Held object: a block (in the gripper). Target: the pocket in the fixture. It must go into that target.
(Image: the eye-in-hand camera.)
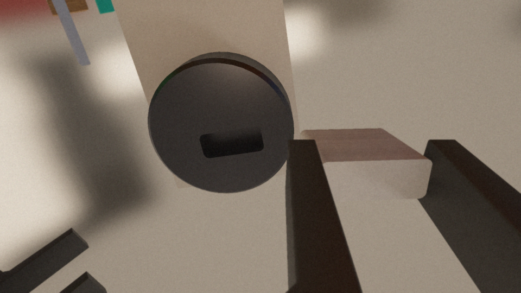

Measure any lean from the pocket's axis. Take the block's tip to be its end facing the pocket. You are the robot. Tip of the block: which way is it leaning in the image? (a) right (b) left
b
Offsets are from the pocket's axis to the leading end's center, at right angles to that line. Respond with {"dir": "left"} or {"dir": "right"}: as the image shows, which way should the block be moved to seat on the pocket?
{"dir": "left"}
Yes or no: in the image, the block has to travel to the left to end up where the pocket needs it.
Yes
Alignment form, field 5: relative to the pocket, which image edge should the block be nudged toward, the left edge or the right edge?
Left edge
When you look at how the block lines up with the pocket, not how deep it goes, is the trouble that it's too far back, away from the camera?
No
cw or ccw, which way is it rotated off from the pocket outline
cw
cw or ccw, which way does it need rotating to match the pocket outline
ccw
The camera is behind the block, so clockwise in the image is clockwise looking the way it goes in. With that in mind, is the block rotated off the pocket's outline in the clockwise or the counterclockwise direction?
It's rotated off in the clockwise direction.
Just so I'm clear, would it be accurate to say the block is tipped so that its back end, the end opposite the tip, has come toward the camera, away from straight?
Yes
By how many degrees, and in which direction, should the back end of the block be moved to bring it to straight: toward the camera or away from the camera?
5°, away from the camera
